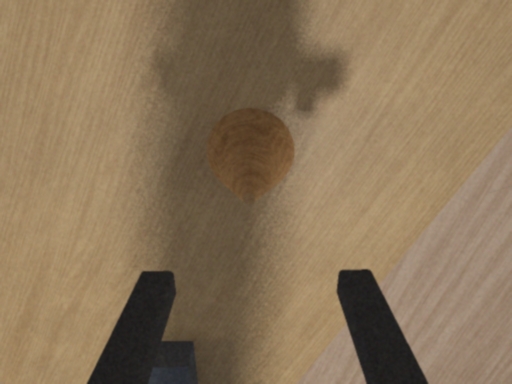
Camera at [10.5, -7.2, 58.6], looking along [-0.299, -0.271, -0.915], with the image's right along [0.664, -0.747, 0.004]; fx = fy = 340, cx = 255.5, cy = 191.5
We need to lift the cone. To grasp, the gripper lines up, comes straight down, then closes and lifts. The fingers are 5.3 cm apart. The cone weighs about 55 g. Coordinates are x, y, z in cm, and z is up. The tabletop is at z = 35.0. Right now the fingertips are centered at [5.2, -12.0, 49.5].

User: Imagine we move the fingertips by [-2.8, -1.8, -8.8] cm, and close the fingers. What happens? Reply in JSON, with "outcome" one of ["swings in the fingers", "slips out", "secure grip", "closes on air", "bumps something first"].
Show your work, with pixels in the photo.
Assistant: Open fingertips: [203, 232] and [290, 231]
Their height above the table: 5.8 cm
Way in: clear.
Between the pads: nothing. They close 1.6 cm to the side of it.
Answer: {"outcome": "closes on air"}
